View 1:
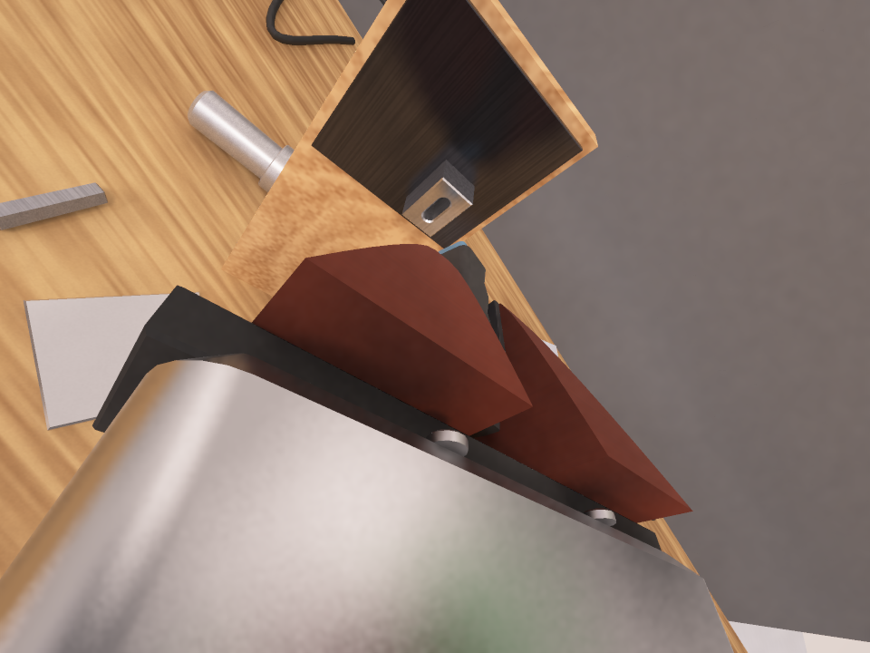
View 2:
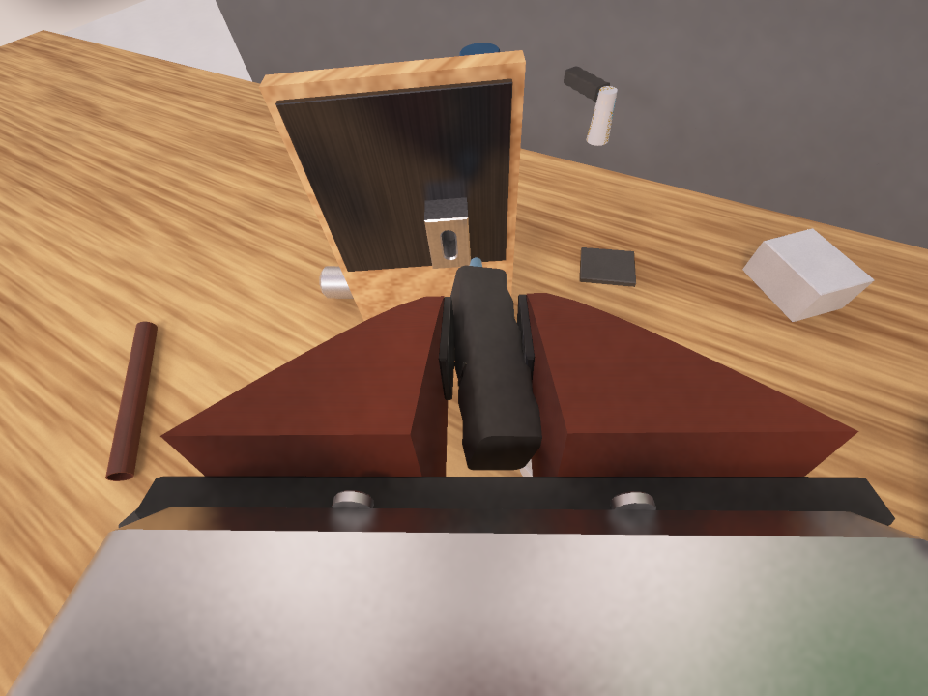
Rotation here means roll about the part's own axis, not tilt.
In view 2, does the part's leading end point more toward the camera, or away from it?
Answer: Away
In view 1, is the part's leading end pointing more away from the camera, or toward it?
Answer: Away
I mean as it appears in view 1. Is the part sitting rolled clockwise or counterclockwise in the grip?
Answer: Clockwise
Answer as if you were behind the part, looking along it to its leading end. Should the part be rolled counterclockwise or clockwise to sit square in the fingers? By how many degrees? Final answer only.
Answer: Counterclockwise, 15°
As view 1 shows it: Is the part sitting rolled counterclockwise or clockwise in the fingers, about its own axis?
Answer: Clockwise
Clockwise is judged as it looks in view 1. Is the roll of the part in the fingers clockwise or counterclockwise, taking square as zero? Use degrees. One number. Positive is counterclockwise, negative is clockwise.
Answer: -15
